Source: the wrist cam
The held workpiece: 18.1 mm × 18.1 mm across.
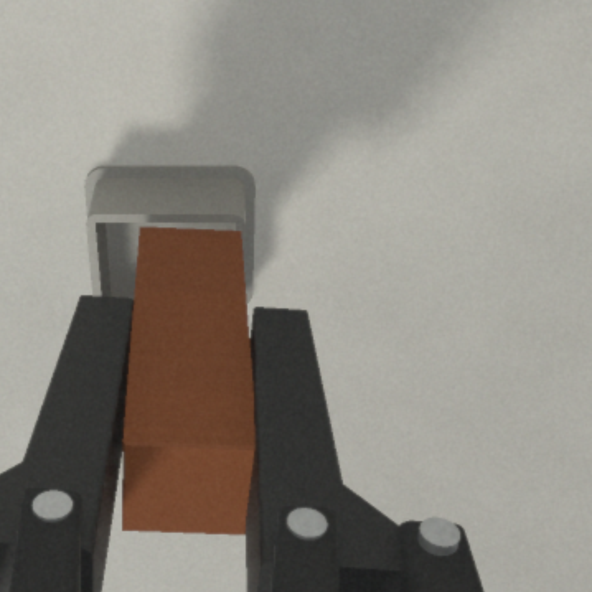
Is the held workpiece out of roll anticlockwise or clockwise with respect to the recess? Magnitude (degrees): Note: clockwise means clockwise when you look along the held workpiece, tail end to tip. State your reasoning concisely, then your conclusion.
Across its tip, its midline runs from (138, 266) to (237, 271)
Matched to the recess, that would run from (138, 269) to (237, 268)
So it's rolled about 4° clockwise
Answer: 4 deg clockwise
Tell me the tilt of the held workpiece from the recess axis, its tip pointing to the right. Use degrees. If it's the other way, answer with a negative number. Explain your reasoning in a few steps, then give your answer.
Tip at (187, 268)
50 mm back along its center line: (187, 470)
If it were straight, that would be at (174, 464)
The difference has a component of 13.7 px to the right
At about 7.01 px/mm, that's 13.7 / 7.01 = 2.0 mm
Its tail end leans asin(2.0 / 50) = 2° that way, so its tip points to the left
Answer: -2
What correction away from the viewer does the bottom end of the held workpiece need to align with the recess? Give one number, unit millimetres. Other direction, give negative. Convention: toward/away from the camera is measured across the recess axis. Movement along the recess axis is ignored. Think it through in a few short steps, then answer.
Tip at (187, 268), recess at (167, 280)
Gap along the axis ≈ 2.2 mm
Pushed straight in, it lands at (188, 262)
Its miss has a component of 20.0 px toward the viewer
Scale that way ≈ 4.44 px/mm
Offset = 20.0 / 4.44 = 4.5 mm
Answer: 4.5
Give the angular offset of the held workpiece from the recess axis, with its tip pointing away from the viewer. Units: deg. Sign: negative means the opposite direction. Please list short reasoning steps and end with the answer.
If it were straight, the held workpiece would be seen about 34° from end-on
It's seen about 35° from end-on
Its tail end leans 35 - 34 = 1° away from the viewer, so its tip points toward the viewer
Answer: -1
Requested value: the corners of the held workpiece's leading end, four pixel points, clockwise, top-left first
(139, 225), (241, 229), (233, 310), (137, 306)
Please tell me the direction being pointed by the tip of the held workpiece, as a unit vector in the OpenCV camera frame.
[0.01, -0.59, 0.81]
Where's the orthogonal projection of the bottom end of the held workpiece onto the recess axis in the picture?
(166, 287)
